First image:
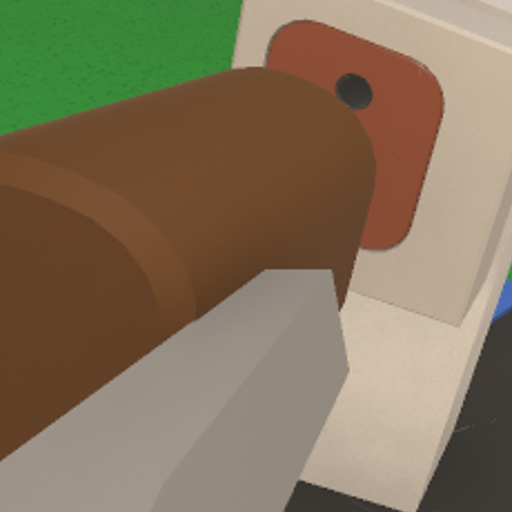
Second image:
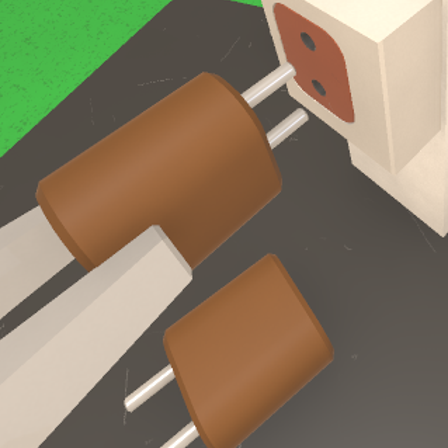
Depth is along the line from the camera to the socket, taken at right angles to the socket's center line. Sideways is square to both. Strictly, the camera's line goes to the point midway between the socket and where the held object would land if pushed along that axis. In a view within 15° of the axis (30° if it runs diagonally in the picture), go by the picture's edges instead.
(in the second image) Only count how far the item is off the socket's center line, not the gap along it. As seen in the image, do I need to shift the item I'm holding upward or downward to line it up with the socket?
upward
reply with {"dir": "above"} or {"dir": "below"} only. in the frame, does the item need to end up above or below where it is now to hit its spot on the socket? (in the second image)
{"dir": "above"}
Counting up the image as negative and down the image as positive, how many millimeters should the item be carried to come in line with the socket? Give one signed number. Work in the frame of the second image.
-3.1 mm
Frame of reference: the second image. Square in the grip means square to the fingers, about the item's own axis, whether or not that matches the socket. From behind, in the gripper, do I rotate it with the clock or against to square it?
against
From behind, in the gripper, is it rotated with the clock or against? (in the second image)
with
